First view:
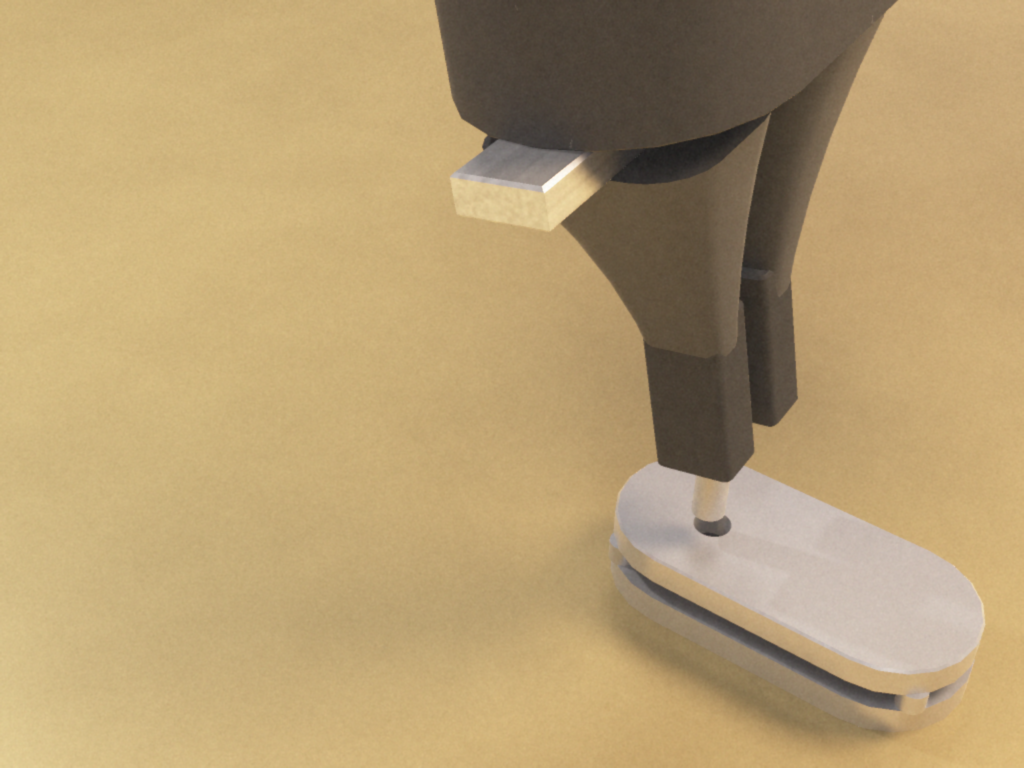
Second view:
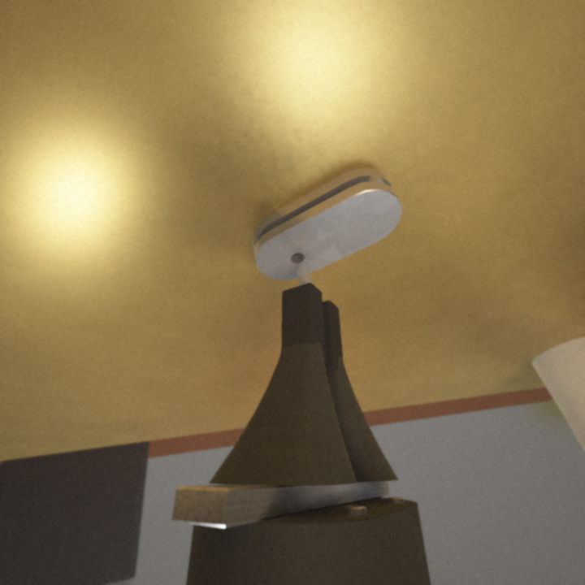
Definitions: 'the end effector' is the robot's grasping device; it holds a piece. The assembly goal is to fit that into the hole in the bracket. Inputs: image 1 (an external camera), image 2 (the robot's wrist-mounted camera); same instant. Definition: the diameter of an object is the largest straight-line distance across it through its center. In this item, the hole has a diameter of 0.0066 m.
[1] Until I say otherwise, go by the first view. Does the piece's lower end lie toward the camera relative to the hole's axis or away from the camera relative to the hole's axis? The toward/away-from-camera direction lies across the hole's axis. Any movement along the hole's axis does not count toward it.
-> Toward
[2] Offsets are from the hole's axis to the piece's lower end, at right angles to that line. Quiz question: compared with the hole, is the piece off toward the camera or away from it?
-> Toward it
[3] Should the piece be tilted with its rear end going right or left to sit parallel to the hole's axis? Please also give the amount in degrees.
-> Left, 1°
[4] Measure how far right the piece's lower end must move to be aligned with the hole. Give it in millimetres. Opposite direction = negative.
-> +1.0
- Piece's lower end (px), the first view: (708, 510)
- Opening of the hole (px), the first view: (712, 523)
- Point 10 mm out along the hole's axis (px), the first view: (718, 480)
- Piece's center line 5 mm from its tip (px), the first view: (711, 487)
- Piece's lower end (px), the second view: (302, 270)
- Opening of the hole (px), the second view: (297, 258)
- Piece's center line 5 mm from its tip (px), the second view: (304, 279)
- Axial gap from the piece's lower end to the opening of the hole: 5.4 mm
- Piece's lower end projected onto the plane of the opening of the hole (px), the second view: (300, 261)
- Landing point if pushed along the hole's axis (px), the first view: (705, 533)
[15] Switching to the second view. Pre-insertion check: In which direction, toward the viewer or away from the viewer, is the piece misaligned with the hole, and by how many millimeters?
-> Away from the viewer, 2.6 mm
